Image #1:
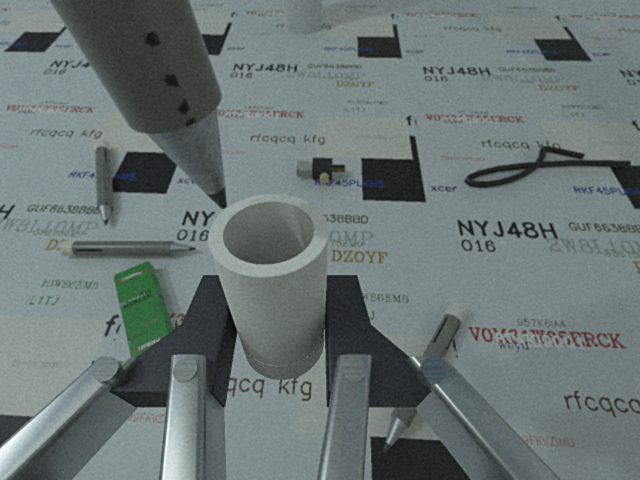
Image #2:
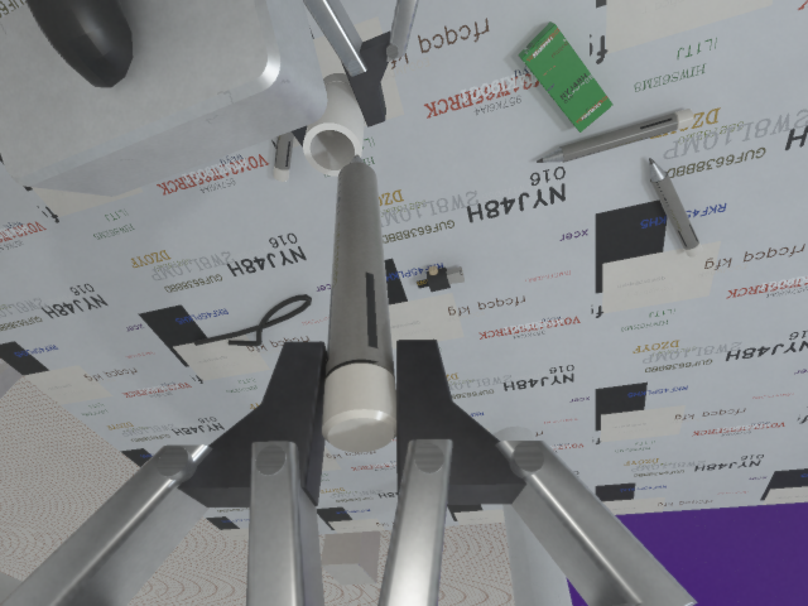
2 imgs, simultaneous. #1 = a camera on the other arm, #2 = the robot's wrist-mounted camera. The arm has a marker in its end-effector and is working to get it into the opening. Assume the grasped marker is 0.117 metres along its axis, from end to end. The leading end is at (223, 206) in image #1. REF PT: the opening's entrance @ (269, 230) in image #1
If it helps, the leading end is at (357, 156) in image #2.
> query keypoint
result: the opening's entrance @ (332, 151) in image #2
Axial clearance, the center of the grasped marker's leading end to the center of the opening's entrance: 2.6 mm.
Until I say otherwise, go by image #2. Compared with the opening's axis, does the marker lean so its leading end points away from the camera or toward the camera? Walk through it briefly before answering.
Leading end at (357, 156)
50 mm back along its center line: (358, 228)
If it were straight, that would be at (347, 247)
The difference has a component of 19.6 px toward the camera
At about 2.5 px/mm, that's 19.6 / 2.5 = 7.8 mm
Its rear end leans asin(7.8 / 50) = 9° that way, so its leading end points away from the camera
=> Away

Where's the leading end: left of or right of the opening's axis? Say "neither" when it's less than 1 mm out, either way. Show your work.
Leading end at (357, 156), opening at (332, 151)
Gap along the axis ≈ 2.6 mm
Pushed straight in, it lands at (357, 152)
Its miss has a component of 25.1 px right
Scale that way ≈ 2.66 px/mm
Offset = 25.1 / 2.66 = 9.4 mm
=> Right

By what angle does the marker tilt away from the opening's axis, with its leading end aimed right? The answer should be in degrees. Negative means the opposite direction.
-2

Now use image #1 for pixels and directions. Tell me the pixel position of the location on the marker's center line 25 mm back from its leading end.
(159, 73)

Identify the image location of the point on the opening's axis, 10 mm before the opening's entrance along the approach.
(262, 186)

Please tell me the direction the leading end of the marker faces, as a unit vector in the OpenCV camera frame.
[0.12, 0.62, 0.78]

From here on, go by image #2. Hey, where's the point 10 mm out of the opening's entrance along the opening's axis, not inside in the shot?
(330, 165)

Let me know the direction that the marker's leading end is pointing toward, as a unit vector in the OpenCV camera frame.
[-0.08, -0.68, 0.73]

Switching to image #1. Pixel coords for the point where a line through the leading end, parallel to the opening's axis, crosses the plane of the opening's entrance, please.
(226, 216)

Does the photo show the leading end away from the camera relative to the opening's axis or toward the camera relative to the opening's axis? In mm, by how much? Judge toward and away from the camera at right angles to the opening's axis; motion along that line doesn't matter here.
Away, 6.1 mm

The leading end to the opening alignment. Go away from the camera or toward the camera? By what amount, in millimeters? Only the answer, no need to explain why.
Toward, 6.1 mm
